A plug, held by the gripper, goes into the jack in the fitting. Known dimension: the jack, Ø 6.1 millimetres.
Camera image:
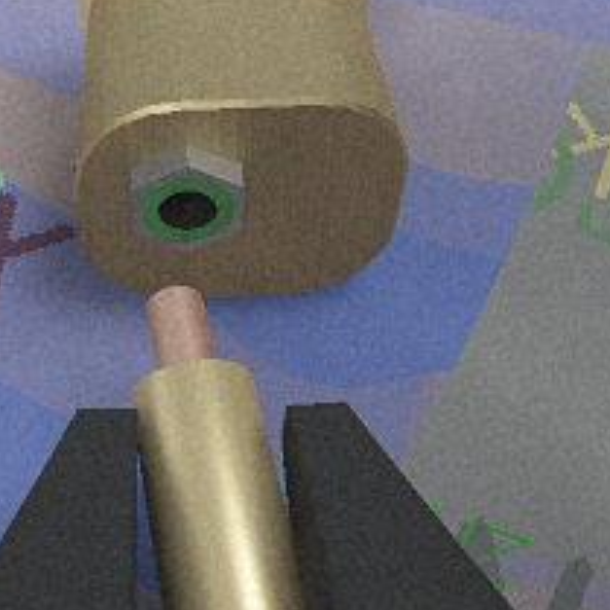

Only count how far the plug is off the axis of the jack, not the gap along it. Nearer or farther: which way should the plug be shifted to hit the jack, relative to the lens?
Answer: Nearer

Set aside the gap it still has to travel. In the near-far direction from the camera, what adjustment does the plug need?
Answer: Move it nearer the camera.

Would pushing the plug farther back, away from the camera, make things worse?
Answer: Yes

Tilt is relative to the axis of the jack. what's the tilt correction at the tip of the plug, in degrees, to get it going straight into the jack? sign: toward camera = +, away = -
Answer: -2°

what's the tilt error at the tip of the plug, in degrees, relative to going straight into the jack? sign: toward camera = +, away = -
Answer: +2°

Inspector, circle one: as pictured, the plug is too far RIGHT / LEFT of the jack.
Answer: Left

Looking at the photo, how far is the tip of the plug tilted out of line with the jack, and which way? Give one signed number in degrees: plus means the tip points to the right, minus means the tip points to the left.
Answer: -8°

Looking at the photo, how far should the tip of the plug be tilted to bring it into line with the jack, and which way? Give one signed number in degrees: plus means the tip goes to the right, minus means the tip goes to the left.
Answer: 8°

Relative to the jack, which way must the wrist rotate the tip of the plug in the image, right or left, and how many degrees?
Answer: Right, 8 degrees
